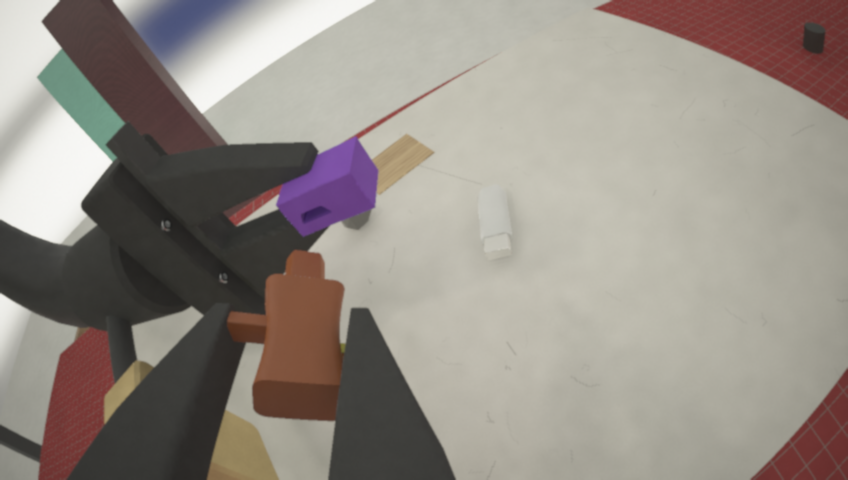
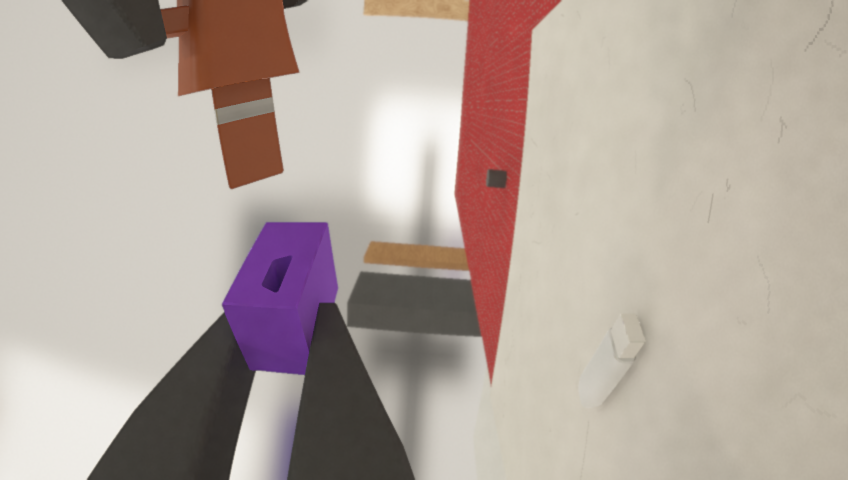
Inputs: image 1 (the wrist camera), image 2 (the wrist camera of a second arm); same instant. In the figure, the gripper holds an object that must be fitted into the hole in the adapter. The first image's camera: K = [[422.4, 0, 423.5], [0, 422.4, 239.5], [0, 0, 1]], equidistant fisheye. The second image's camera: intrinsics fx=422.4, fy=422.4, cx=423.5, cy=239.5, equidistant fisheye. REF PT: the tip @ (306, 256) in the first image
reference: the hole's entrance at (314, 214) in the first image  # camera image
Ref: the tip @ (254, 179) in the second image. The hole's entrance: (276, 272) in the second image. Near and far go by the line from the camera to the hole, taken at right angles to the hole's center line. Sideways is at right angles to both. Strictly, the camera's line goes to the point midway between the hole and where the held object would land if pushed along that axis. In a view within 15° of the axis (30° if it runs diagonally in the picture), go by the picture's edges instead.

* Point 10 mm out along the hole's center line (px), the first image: (308, 236)
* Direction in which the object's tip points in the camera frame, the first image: [-0.18, -0.57, 0.80]
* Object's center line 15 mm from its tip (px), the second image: (239, 93)
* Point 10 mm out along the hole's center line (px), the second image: (265, 229)
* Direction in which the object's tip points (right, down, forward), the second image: [0.07, 0.91, 0.40]
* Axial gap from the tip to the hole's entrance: 0.0192 m
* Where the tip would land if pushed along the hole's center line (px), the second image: (275, 267)
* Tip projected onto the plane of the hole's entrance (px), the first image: (317, 210)
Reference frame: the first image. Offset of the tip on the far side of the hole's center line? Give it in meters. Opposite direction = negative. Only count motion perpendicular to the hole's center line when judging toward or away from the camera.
-0.0018
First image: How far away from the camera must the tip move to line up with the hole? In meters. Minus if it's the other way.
+0.0018
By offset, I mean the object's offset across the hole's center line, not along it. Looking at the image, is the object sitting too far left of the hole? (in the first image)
No
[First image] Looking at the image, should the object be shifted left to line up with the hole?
Yes
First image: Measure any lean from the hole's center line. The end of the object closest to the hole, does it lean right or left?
It leans left.
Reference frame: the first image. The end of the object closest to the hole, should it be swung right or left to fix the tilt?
It should be swung right.
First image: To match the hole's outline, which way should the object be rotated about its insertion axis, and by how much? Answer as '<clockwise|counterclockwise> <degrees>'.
counterclockwise 41
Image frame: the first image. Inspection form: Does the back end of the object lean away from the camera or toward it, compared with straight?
The back end leans 12° toward the camera.
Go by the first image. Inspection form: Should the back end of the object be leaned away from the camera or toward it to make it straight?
The back end should be leaned 12° away from the camera.
